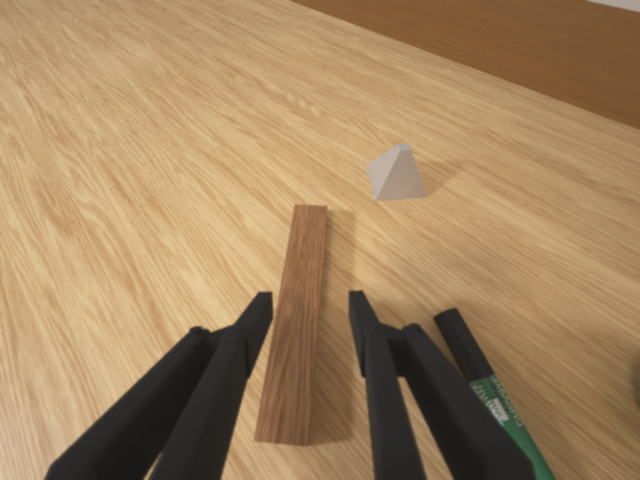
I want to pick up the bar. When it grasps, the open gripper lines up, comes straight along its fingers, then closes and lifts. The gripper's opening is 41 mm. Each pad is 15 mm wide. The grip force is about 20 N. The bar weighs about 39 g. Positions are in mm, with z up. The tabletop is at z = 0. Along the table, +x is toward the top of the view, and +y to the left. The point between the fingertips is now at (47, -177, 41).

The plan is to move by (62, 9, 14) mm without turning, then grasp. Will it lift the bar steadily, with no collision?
No.

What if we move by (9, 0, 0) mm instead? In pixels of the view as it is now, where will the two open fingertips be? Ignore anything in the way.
(274, 289) and (347, 288)

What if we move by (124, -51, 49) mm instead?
(357, 94) and (420, 92)

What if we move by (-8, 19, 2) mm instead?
(234, 318) and (313, 317)

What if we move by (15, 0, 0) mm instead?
(275, 280) and (347, 279)
